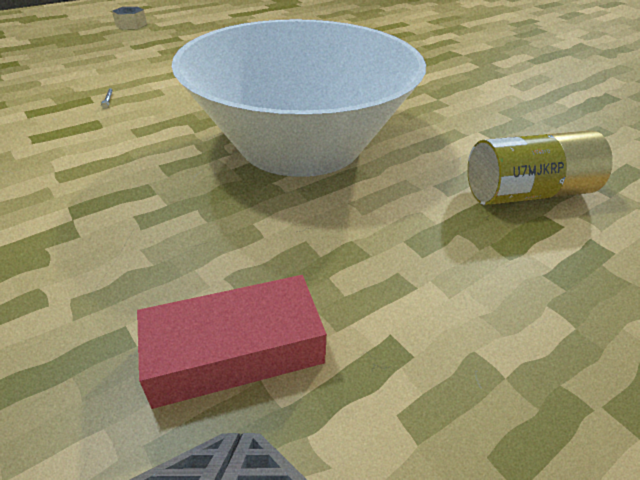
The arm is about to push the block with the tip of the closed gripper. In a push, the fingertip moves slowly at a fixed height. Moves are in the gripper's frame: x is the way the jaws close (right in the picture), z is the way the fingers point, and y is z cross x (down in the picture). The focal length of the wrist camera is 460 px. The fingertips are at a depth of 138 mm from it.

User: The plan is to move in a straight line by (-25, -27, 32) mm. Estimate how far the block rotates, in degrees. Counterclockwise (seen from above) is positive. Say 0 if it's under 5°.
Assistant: -41

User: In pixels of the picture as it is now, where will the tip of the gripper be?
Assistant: (185, 335)

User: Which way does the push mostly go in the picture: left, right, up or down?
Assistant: up
